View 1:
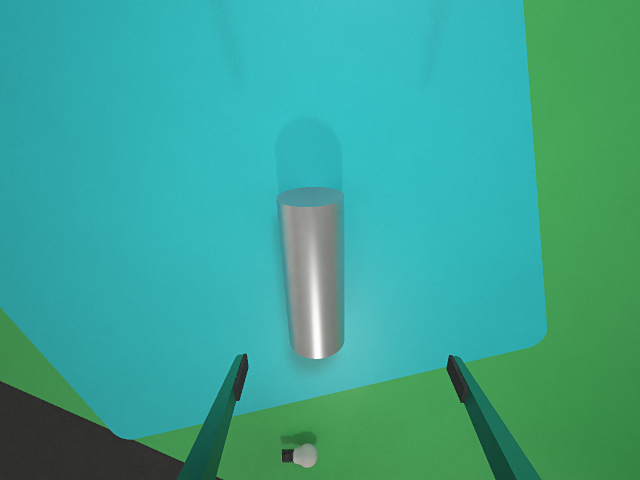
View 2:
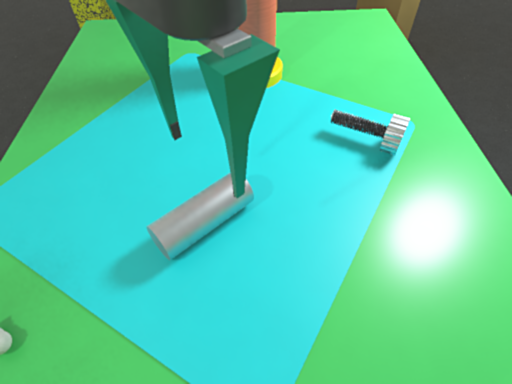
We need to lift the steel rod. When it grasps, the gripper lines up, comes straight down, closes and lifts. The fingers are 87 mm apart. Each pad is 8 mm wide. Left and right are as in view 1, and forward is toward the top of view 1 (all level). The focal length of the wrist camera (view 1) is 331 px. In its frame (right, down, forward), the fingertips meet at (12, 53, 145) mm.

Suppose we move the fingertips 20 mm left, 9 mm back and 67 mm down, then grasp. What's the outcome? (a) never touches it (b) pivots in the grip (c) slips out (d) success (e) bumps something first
c
